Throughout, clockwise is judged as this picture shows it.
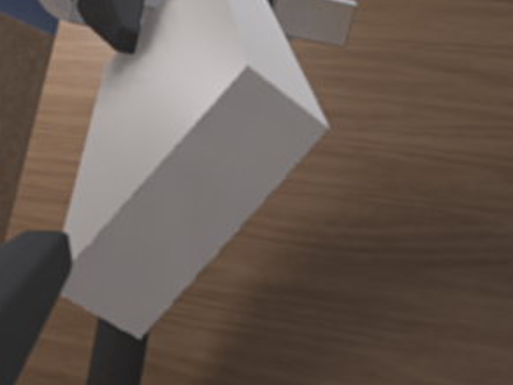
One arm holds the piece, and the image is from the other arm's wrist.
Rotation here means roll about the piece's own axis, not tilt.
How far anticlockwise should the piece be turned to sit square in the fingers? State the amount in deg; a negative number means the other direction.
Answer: 27
